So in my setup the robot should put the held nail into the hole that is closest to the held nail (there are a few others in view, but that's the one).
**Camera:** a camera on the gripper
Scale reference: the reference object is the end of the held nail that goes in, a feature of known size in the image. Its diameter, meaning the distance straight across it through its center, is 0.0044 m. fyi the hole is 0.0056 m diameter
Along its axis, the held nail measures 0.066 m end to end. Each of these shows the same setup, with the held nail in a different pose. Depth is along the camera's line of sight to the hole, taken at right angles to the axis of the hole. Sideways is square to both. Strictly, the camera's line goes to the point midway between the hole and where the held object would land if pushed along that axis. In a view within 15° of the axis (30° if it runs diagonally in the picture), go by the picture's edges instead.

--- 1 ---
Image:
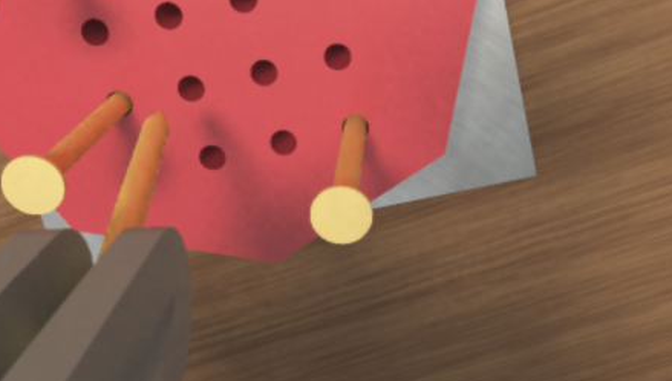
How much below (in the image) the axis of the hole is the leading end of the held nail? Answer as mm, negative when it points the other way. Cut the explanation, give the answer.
-1.9

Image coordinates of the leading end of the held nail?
(161, 111)

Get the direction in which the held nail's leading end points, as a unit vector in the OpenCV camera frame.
[-0.12, -0.41, 0.90]

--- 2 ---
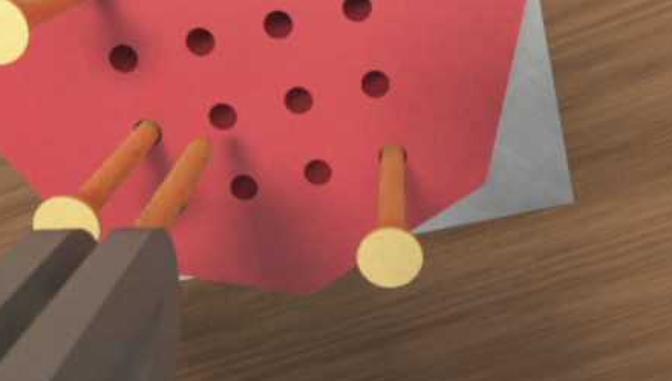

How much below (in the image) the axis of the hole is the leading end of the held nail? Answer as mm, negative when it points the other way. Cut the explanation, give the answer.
0.0

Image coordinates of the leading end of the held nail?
(208, 138)

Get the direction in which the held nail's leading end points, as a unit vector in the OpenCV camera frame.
[0.01, -0.31, 0.95]

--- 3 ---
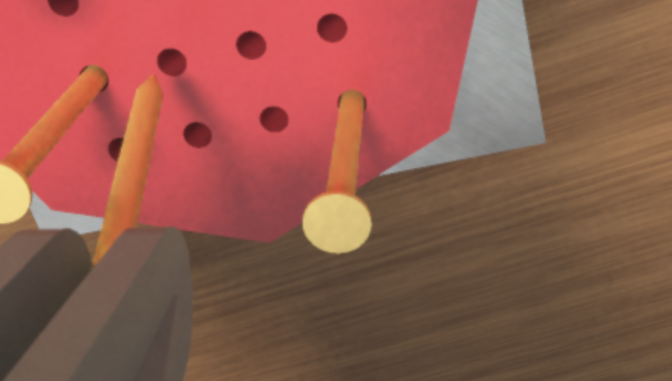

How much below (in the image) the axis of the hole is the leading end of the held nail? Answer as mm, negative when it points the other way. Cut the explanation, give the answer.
-1.3

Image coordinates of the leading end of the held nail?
(153, 75)

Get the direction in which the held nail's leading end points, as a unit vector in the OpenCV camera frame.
[-0.12, -0.53, 0.84]

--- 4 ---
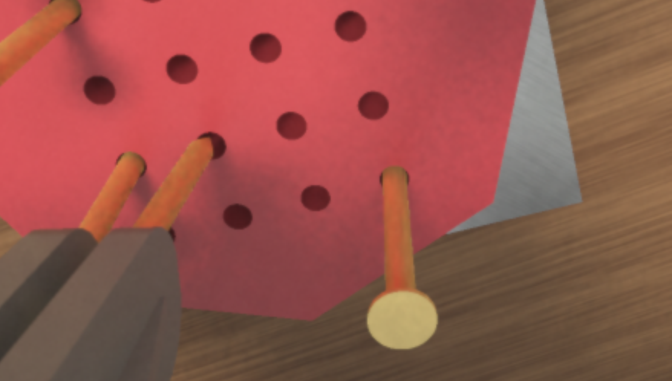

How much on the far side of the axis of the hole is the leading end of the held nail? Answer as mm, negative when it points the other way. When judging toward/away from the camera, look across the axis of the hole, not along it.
-1.3

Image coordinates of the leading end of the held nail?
(208, 138)

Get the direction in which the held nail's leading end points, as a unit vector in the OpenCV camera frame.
[0.01, -0.31, 0.95]

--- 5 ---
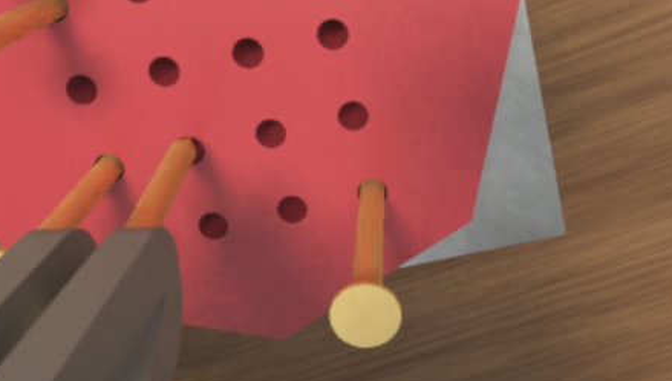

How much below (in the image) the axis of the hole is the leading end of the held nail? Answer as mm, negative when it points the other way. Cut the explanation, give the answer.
-2.3

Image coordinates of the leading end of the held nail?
(189, 139)

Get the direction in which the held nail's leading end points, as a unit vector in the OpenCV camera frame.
[-0.05, -0.31, 0.95]

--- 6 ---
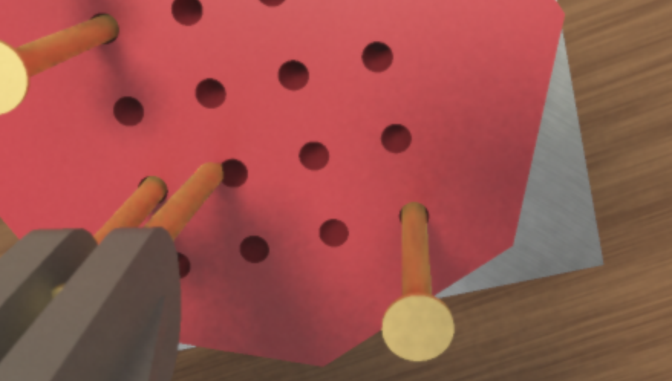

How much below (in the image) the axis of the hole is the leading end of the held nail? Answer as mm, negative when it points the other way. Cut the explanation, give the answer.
-1.7

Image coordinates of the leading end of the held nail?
(219, 164)

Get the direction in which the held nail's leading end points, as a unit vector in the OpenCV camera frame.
[0.03, -0.22, 0.98]

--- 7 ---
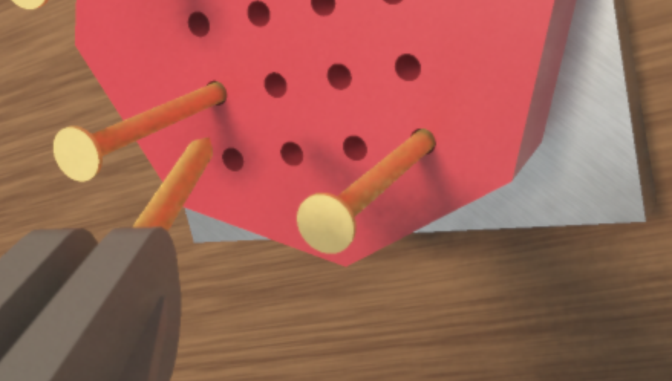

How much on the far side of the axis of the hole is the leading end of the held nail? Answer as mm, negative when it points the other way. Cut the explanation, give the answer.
-1.0

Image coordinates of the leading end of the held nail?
(208, 138)

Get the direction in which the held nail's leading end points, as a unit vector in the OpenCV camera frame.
[0.01, -0.31, 0.95]

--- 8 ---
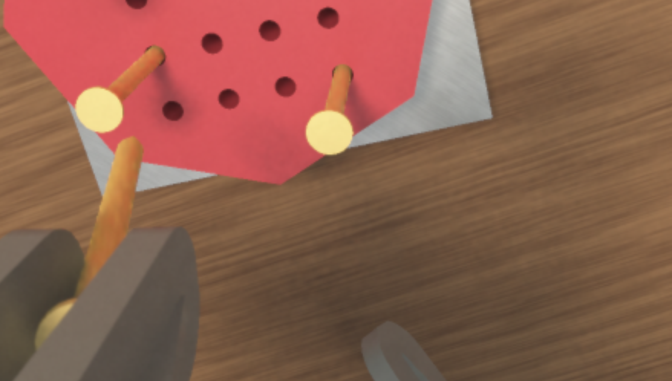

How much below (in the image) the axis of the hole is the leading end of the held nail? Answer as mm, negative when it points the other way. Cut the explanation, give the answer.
-0.4

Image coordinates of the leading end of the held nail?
(133, 137)

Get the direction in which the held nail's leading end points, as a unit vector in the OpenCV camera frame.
[-0.20, -0.32, 0.93]
